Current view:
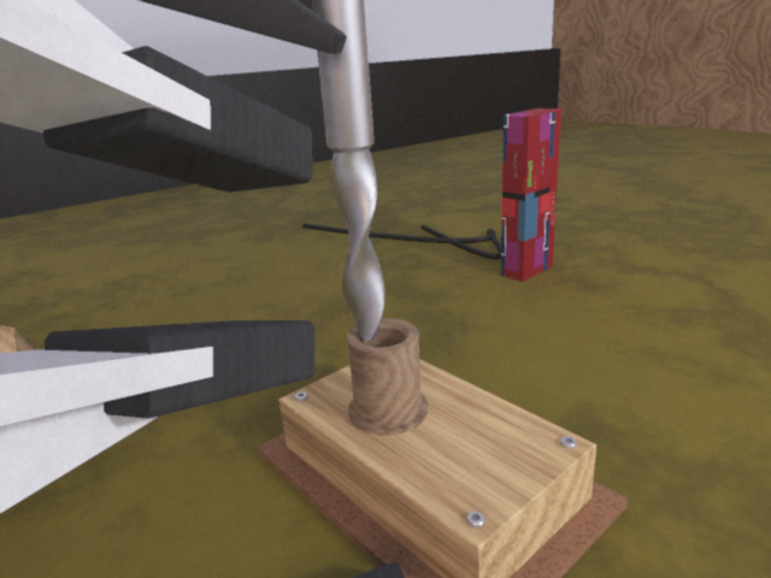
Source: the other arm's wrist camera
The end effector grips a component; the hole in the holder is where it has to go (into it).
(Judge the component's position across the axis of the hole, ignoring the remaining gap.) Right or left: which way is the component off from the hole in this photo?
It's off to the left.
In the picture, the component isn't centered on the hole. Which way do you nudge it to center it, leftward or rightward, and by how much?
Rightward, 5 mm
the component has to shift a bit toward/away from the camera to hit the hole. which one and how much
toward, 3 mm
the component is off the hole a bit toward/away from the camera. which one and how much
away, 3 mm
